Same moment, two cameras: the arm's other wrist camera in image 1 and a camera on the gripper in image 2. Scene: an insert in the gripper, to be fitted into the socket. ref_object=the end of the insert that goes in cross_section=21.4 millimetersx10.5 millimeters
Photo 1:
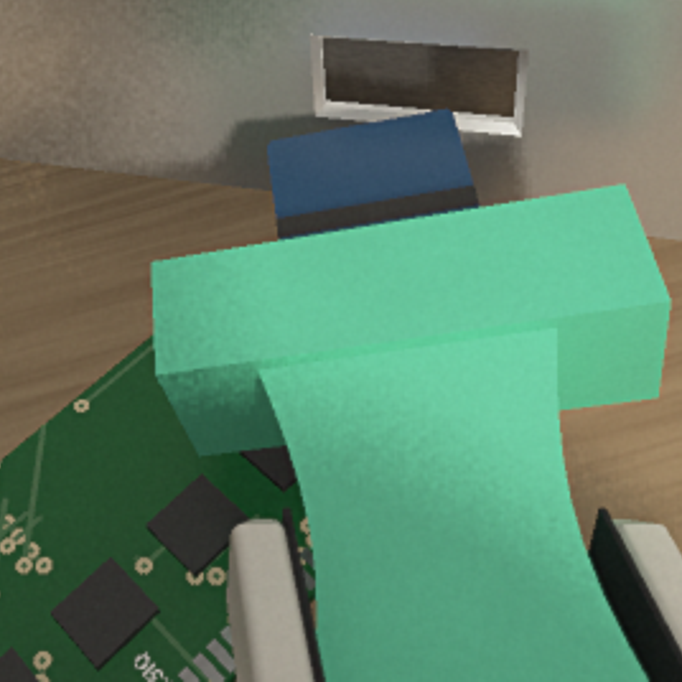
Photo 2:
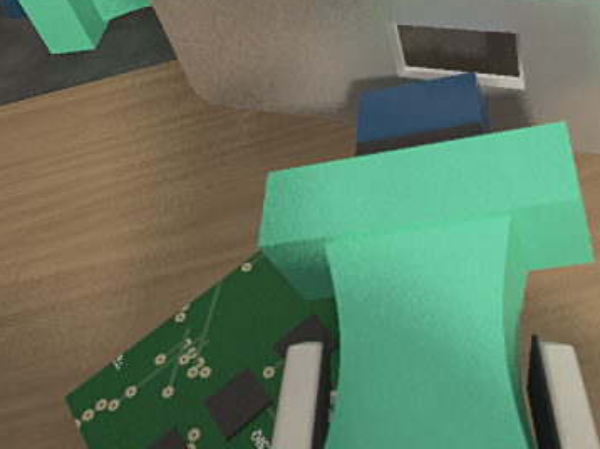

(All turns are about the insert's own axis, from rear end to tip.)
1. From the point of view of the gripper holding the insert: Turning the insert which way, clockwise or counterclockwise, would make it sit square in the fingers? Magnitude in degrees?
17° clockwise
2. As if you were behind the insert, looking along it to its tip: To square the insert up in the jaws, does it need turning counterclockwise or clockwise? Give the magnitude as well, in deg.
17° clockwise
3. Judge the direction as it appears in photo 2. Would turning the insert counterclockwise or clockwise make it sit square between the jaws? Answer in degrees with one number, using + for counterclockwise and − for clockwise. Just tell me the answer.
-17
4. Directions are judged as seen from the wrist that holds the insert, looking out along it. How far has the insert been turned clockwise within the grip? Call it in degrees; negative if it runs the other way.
-17
